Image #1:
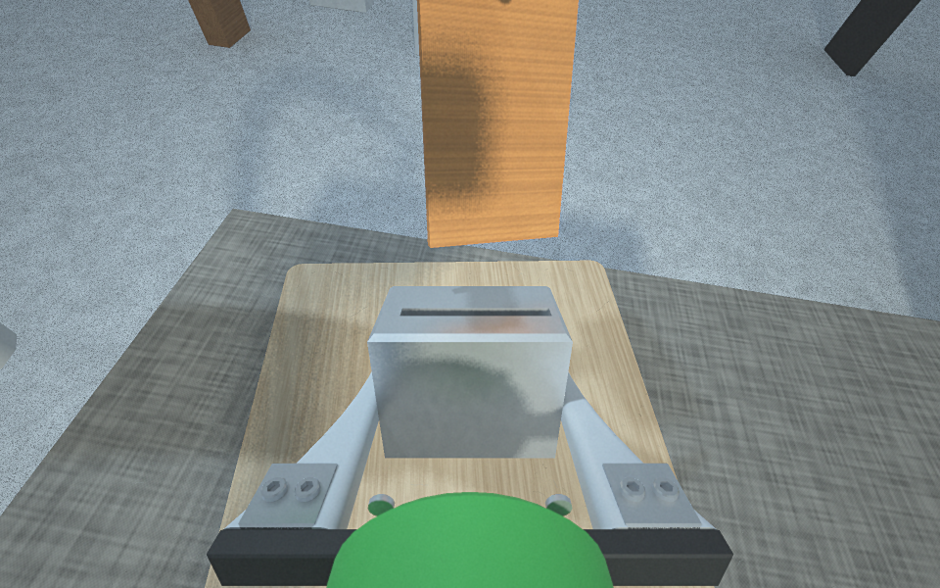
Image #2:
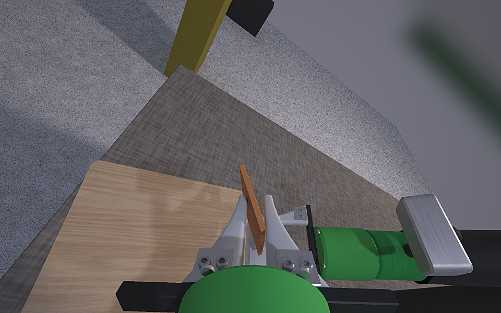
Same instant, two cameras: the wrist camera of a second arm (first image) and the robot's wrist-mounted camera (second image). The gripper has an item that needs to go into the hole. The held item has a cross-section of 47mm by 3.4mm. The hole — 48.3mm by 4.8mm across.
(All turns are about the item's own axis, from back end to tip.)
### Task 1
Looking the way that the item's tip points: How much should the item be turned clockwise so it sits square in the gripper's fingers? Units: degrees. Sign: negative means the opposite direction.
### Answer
19
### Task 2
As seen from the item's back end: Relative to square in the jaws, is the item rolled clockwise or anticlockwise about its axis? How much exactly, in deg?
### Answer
anticlockwise, 19°
